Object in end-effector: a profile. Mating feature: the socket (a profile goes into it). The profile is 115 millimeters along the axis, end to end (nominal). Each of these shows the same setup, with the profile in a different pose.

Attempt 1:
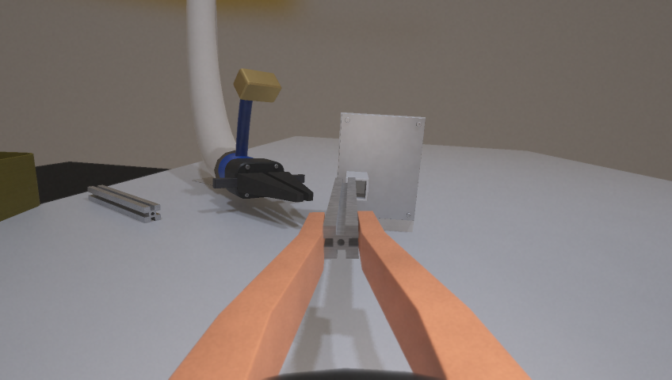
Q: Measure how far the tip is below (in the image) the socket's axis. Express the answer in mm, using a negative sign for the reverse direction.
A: -6.9
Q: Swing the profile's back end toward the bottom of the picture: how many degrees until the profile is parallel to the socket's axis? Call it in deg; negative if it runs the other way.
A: 0.0
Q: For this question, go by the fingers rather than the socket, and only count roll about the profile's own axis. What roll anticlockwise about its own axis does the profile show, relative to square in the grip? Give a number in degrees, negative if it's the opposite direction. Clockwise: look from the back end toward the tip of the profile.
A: 0.0
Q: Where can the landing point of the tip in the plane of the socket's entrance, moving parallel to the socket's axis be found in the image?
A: (346, 181)
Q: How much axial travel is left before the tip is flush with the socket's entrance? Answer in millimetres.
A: Can't tell exactly from nearly end-on: roughly 15 to 44 mm. A side view would settle it.

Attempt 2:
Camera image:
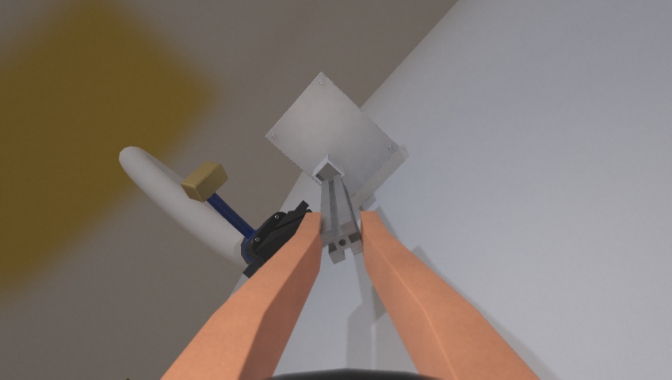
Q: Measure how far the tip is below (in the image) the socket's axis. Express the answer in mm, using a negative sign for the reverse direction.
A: +5.0
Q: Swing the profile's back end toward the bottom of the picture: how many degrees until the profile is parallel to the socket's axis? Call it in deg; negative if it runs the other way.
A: +0.4
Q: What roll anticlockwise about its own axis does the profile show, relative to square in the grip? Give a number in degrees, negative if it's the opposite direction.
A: +22.6
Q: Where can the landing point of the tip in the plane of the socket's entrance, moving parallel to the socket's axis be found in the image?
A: (334, 181)
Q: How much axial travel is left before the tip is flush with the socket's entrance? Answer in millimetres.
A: Can't tell exactly from nearly end-on: roughly 11 to 39 mm. A side view would settle it.

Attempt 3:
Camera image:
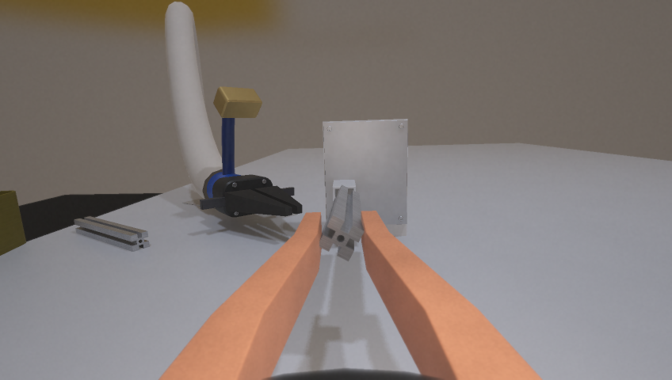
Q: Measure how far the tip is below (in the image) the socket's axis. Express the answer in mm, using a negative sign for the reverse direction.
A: -4.0
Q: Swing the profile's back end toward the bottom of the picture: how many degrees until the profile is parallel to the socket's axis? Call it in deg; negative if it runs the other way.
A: +3.6
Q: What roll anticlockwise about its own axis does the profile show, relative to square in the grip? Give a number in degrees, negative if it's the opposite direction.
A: -28.1
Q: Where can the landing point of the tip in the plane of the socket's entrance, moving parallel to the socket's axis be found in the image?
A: (345, 193)
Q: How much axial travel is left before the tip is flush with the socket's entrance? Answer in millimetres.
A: Can't tell exactly from nearly end-on: roughly 9 to 37 mm. A side view would settle it.

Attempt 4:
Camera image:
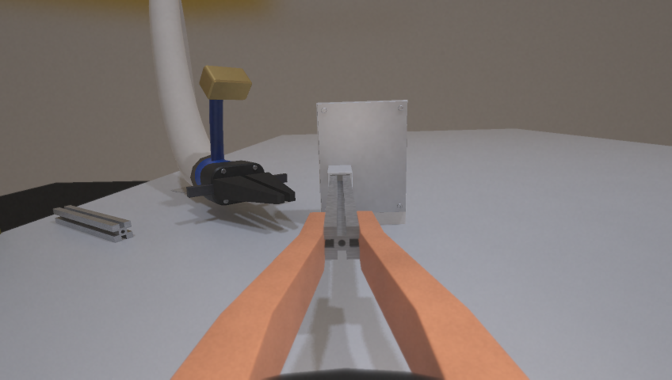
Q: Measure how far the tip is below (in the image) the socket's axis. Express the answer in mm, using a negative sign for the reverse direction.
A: 0.0
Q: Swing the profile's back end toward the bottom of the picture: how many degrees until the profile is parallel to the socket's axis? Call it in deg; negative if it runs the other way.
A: 0.0
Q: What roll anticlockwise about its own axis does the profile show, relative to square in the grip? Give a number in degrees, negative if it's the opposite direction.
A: 0.0
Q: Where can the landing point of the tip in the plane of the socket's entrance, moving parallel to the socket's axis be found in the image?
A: (340, 184)
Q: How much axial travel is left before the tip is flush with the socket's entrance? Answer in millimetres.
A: Can't tell exactly from nearly end-on: roughly 0 to 21 mm. A side view would settle it.

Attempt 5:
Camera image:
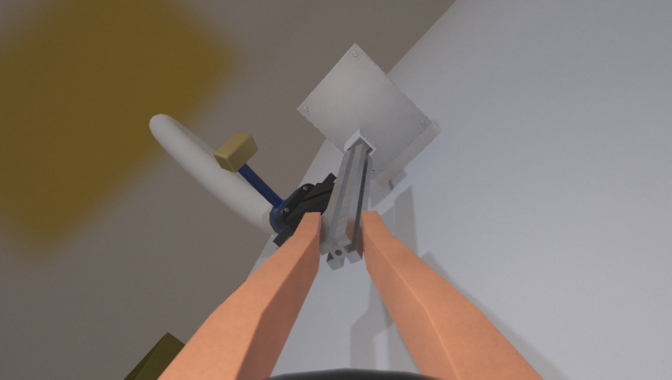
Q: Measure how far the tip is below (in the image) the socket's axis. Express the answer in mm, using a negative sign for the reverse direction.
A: -1.5
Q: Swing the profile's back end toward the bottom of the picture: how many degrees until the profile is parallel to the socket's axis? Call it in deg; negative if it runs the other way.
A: -8.6
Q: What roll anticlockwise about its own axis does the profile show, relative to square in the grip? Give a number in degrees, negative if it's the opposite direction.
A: +28.7
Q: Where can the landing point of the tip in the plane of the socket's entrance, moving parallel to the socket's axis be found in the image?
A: (358, 148)
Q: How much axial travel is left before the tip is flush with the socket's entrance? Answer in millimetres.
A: Can't tell exactly from nearly end-on: roughly 20 to 49 mm. A side view would settle it.
